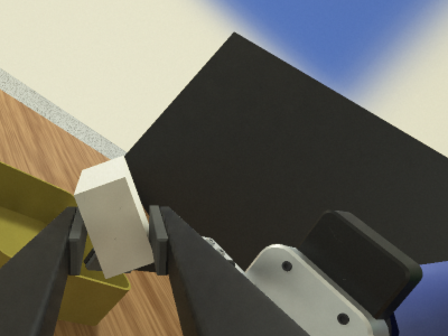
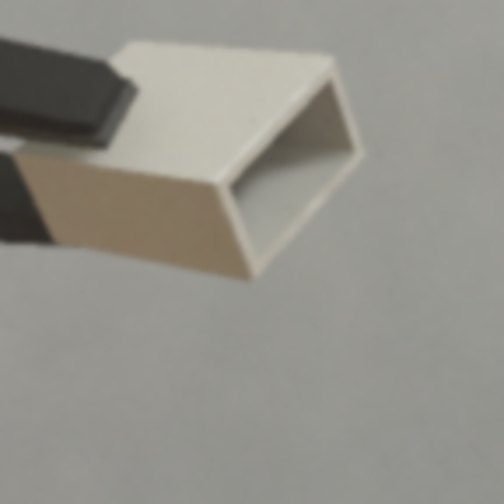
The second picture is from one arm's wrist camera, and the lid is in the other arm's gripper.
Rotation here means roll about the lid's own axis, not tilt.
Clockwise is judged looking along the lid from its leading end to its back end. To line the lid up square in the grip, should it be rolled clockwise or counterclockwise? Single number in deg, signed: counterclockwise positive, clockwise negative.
19.9

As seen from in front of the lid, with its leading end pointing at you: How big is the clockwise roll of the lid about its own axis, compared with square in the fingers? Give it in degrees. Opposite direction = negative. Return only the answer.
19.9
